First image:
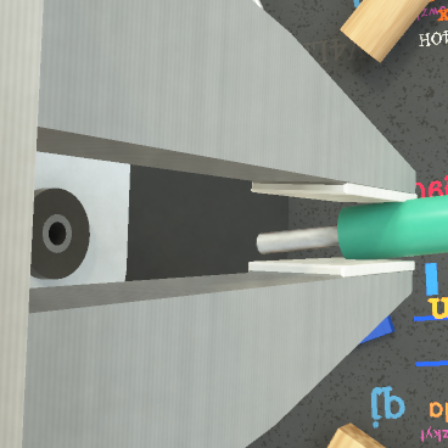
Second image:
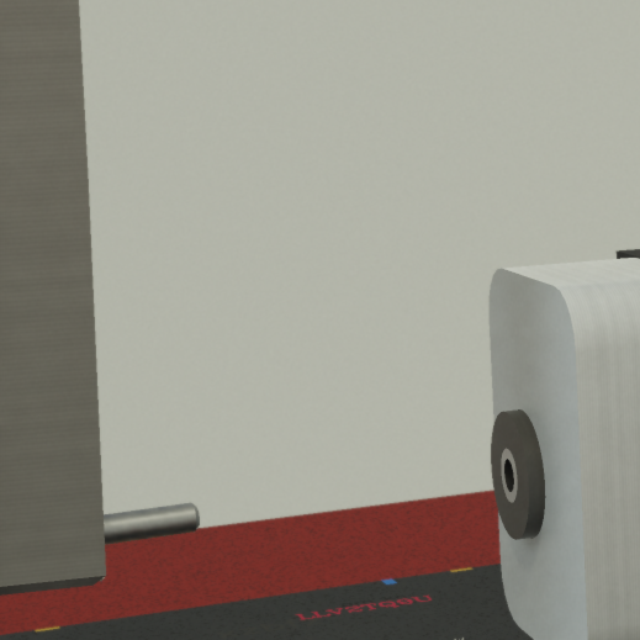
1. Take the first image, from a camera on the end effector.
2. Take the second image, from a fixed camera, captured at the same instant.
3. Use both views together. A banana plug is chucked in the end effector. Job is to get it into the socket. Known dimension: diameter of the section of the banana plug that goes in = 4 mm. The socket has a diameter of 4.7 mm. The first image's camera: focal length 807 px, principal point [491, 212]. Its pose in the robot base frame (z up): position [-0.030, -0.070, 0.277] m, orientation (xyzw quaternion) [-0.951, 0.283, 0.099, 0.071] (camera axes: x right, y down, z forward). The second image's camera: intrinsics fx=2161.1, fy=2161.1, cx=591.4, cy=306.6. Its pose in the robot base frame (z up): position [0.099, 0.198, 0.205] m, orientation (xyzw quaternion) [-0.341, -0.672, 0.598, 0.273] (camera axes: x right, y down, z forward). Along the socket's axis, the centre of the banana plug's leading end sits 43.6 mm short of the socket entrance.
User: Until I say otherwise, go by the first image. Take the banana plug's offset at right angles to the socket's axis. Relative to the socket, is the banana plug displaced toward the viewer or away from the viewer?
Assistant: Away from the viewer

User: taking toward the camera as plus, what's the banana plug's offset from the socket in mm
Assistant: -1.2 mm

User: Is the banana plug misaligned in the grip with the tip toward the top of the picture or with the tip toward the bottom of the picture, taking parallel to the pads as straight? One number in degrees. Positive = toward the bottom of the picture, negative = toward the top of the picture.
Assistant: 7.6

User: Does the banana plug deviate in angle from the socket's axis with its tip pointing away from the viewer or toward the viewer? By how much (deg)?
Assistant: toward, 0.7 deg

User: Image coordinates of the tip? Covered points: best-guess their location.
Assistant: [259, 244]

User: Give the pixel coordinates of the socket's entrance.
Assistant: [57, 233]

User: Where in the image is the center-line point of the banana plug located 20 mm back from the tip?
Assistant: [359, 233]

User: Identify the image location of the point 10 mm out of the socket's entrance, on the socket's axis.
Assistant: [100, 232]

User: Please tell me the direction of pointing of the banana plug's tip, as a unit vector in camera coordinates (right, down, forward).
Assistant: [-0.97, 0.11, 0.21]

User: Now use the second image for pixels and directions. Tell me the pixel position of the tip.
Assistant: [197, 516]

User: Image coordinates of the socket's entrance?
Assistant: [509, 475]

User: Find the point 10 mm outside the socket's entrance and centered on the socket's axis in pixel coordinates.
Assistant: [440, 483]

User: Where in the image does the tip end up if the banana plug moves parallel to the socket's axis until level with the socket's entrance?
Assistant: [504, 481]

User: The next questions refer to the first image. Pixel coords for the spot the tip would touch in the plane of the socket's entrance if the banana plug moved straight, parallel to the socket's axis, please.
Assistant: [61, 246]
